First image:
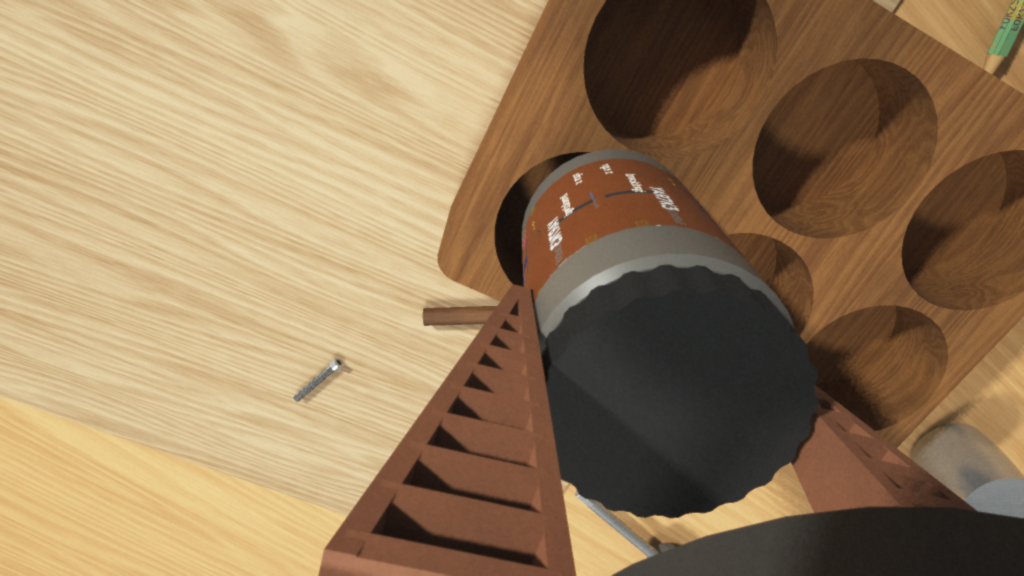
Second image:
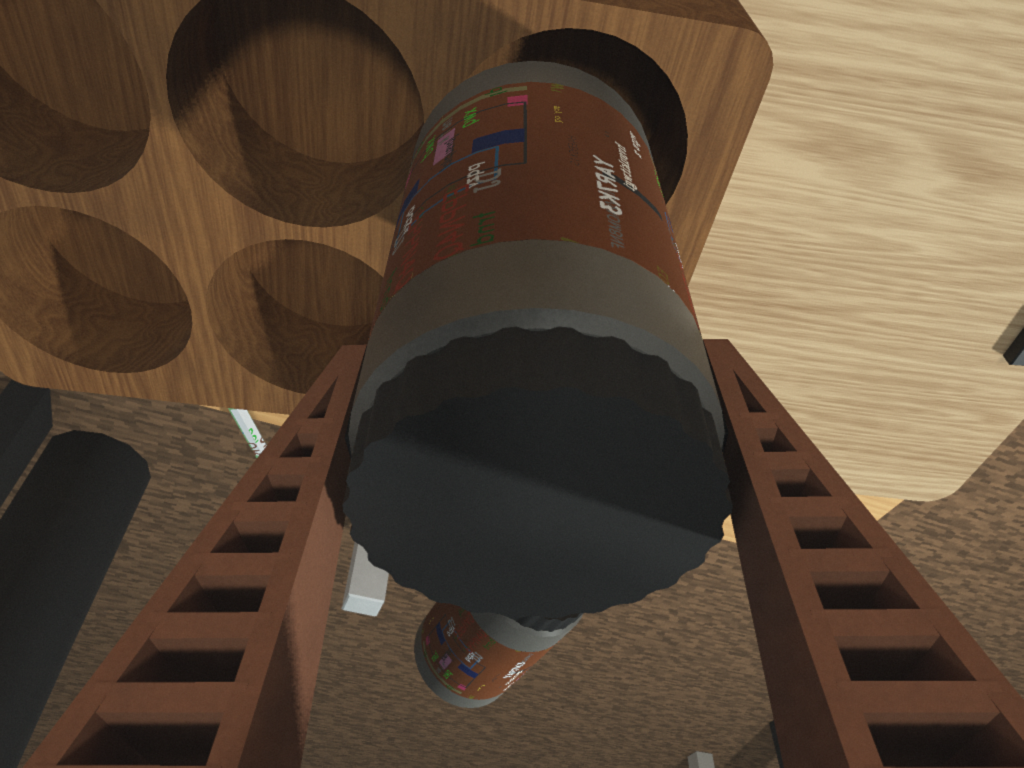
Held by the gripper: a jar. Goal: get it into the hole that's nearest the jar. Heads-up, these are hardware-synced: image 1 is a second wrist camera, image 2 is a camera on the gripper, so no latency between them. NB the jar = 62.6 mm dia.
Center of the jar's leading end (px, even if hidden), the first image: [606, 232]
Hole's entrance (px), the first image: [579, 236]
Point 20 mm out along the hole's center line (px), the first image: [584, 257]
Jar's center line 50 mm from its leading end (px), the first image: [629, 292]
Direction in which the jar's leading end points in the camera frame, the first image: [0.00, -0.43, 0.90]
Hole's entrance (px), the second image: [564, 157]
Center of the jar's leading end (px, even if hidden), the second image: [531, 180]
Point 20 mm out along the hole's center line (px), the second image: [567, 195]
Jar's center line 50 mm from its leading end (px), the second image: [532, 294]
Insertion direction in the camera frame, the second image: [0.01, -0.69, 0.72]
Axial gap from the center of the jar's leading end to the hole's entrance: 2.4 mm
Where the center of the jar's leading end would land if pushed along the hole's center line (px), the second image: [531, 175]
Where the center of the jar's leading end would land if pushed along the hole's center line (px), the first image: [605, 230]

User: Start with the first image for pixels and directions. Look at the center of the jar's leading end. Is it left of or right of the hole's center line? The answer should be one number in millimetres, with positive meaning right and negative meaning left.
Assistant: 10.0

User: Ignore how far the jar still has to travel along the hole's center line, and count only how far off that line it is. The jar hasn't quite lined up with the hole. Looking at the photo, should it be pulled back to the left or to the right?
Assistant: It should be pulled back to the left.

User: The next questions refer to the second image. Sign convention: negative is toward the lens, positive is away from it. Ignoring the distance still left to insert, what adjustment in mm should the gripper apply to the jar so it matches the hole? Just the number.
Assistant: -4.6
